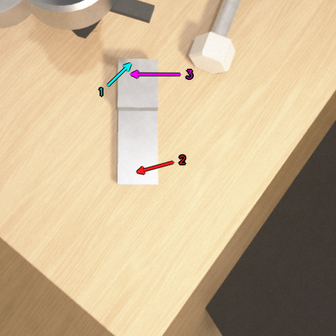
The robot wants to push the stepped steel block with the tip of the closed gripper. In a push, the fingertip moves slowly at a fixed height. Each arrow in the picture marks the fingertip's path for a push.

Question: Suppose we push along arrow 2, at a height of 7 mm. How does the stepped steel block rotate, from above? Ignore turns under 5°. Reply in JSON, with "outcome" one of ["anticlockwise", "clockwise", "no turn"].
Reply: {"outcome": "clockwise"}

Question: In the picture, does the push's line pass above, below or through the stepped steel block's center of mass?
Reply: Below it

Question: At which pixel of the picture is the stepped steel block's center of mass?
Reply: (137, 111)

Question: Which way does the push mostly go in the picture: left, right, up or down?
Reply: left

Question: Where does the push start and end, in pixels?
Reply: From (172, 162) to (137, 171)
